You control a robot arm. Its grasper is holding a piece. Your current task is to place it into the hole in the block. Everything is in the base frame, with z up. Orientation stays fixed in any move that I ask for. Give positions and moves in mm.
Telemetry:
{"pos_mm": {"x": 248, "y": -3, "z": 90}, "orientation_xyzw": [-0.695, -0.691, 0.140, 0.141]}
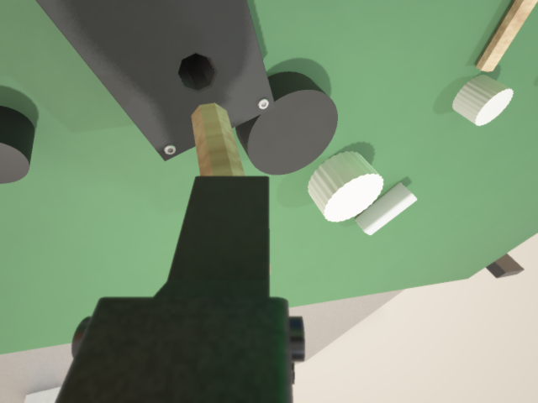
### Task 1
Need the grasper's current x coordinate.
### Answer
248
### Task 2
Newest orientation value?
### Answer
[-0.695, -0.691, 0.140, 0.141]
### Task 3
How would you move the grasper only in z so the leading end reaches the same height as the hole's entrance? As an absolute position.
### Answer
{"x": 248, "y": -3, "z": 66}
